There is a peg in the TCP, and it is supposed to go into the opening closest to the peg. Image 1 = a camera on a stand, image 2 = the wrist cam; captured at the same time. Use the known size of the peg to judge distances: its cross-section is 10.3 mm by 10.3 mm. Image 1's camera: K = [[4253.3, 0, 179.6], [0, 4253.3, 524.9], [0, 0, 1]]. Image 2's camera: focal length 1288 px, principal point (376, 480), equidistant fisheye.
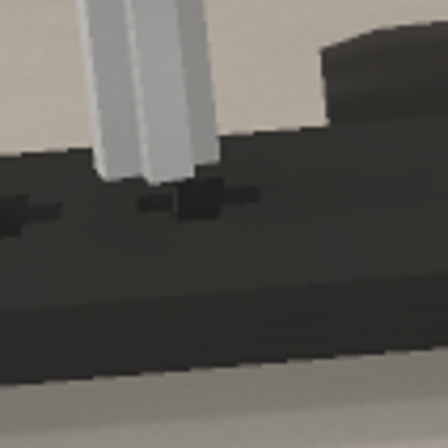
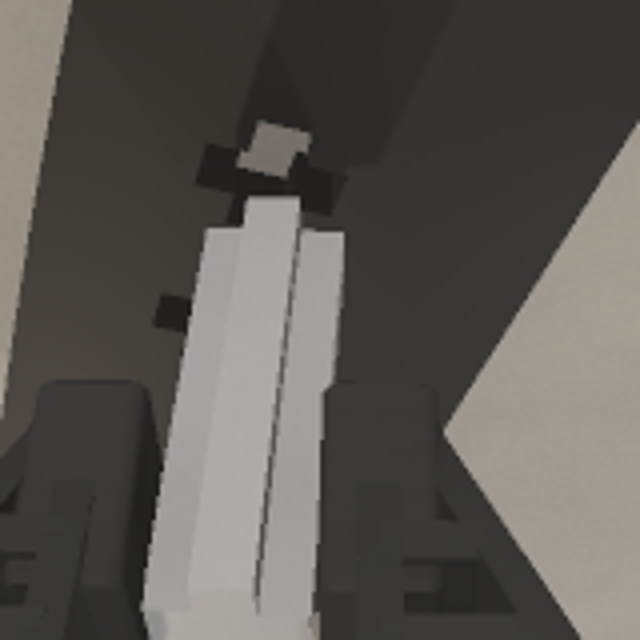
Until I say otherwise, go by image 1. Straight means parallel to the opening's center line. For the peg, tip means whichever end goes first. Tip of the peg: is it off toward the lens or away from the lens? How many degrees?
Toward the lens, 2°

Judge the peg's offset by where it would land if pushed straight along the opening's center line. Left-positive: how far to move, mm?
-3.0 mm

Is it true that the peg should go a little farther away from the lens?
Yes

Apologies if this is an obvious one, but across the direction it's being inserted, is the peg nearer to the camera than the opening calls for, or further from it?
nearer

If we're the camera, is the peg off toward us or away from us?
toward us
